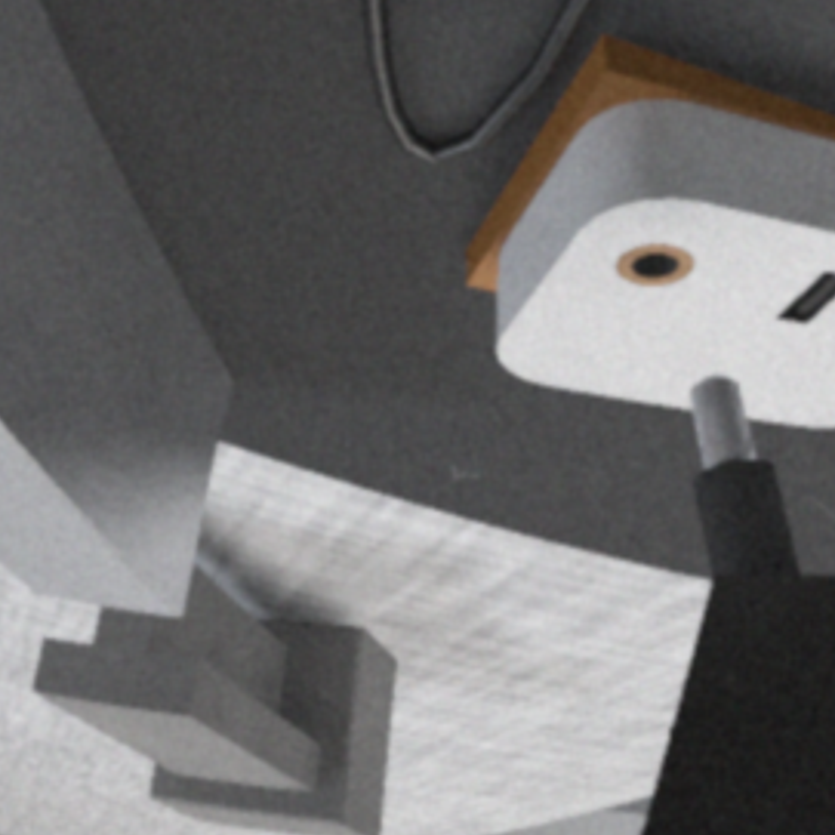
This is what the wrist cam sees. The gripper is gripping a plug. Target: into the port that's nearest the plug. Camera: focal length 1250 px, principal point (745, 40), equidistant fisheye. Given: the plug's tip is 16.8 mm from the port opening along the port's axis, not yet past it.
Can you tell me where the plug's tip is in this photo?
(712, 382)
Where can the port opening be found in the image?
(655, 265)
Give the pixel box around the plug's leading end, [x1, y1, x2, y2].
[695, 374, 729, 390]
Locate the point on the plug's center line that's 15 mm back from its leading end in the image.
(741, 510)
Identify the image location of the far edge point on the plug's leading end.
(712, 389)
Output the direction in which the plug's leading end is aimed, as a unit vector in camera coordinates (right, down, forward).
[-0.21, -0.75, 0.63]
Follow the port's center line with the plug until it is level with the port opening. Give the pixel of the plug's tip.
(700, 252)
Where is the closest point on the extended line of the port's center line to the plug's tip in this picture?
(663, 394)
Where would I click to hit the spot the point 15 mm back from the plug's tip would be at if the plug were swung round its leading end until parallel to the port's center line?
(724, 510)
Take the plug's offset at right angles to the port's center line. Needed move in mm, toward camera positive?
-2.0 mm
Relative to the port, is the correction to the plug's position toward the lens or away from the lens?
Away from the lens
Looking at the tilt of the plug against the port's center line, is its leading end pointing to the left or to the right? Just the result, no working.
left
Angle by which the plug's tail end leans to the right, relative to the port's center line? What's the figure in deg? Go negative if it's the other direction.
6.8
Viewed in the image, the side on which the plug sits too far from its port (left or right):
Right
